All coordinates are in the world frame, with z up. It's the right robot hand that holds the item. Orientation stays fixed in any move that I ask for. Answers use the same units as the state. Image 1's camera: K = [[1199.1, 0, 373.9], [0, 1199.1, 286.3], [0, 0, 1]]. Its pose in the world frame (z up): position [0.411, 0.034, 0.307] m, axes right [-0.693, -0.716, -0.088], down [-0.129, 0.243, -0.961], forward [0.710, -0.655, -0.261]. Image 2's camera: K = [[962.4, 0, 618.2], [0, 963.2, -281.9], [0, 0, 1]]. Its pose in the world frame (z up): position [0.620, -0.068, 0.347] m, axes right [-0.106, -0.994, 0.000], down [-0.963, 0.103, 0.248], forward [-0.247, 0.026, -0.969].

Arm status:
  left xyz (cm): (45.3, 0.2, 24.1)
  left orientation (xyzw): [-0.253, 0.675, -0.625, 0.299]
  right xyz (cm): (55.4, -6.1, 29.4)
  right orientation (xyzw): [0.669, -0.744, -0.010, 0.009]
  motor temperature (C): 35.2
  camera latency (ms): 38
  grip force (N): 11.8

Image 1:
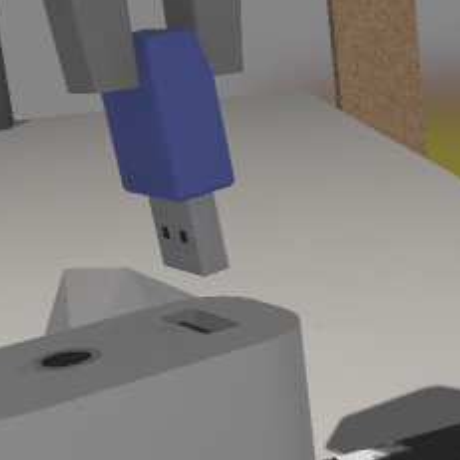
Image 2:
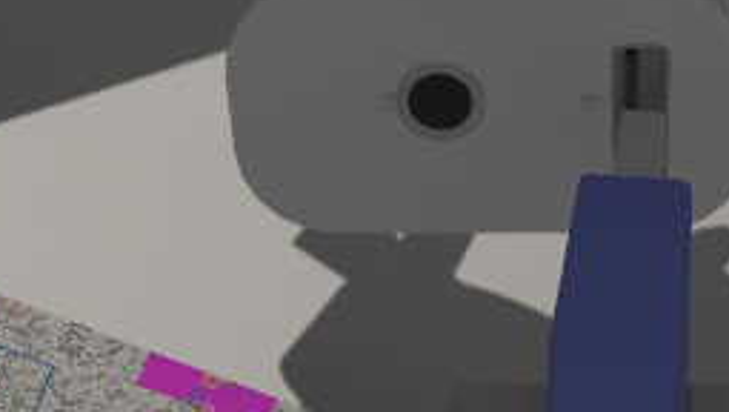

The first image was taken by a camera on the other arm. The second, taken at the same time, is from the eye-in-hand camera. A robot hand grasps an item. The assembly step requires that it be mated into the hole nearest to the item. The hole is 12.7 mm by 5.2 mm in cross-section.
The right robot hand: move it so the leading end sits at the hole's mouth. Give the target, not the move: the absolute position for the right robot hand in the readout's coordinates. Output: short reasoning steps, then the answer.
Now at (55.4, -6.1, 29.4)
Move by (0.1, 0.0, -0.8)
x: 55.4 + 0.1 = 55.5
y: -6.1 + 0.0 = -6.1
z: 29.4 - 0.8 = 28.6
Answer: (55.5, -6.1, 28.6)
